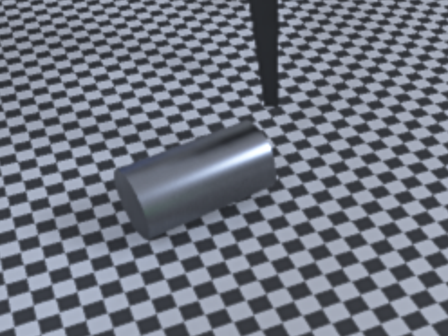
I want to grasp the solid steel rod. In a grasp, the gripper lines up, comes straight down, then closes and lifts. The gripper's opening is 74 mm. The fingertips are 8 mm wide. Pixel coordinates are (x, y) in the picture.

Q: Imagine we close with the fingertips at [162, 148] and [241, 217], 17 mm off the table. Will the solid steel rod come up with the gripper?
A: Yes
